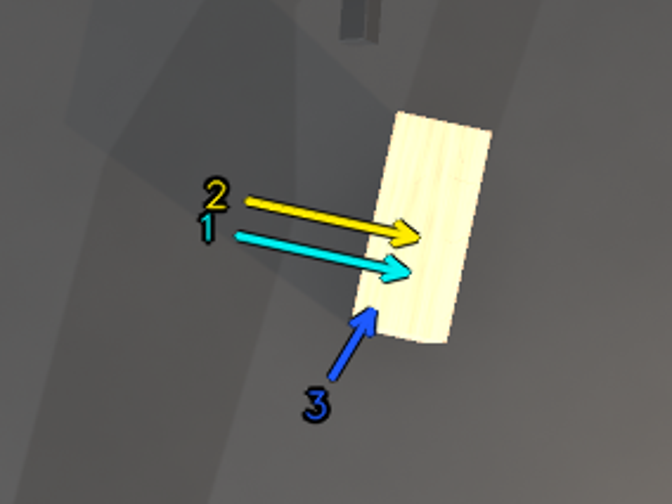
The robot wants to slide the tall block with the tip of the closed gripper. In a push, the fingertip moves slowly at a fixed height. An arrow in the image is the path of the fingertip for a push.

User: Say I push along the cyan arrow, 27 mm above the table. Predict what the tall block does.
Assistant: It slides, and turns counterclockwise by about 25° (seen from above).
